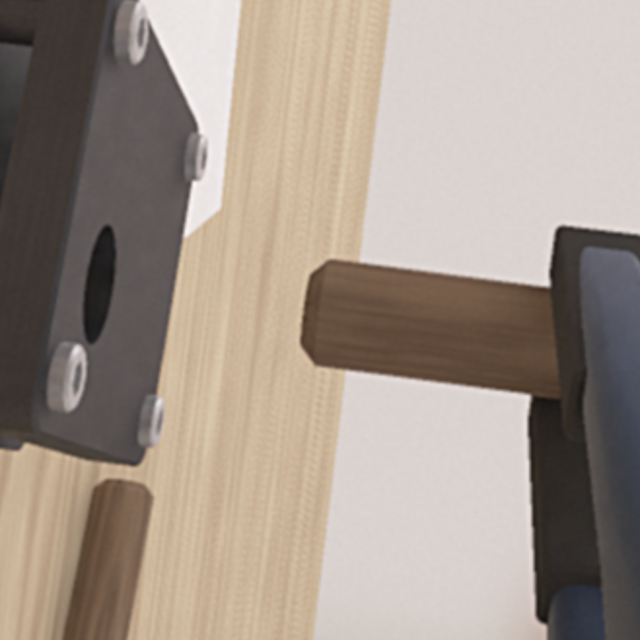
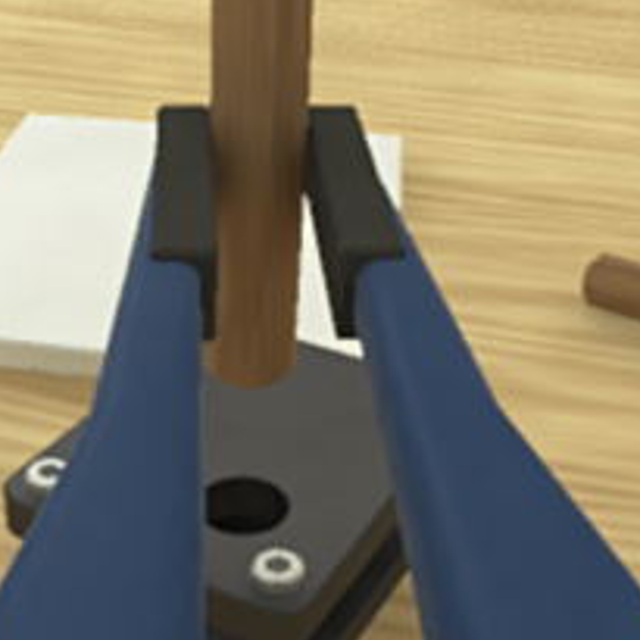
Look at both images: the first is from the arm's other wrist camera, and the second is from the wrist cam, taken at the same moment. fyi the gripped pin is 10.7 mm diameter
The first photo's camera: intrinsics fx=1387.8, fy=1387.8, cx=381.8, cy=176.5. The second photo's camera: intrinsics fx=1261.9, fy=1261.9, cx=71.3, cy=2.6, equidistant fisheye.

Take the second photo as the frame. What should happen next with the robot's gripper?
It's lined up and straight, so guide it straight in.
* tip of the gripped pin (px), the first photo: (305, 310)
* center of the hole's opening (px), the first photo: (100, 284)
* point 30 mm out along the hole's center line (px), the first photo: (401, 322)
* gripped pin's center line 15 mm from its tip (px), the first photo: (457, 330)
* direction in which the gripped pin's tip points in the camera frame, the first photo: [-0.99, -0.13, 0.04]
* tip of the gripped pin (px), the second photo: (249, 371)
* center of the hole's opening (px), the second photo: (242, 505)
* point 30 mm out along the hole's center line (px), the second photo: (251, 303)
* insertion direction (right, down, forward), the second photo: [0.03, 0.96, 0.29]
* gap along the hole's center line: 0.0205 m
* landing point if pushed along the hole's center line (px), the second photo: (242, 505)
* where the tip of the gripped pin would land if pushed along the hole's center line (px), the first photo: (100, 284)
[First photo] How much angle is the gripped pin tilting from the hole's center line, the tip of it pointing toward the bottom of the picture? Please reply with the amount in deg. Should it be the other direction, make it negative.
-0.4
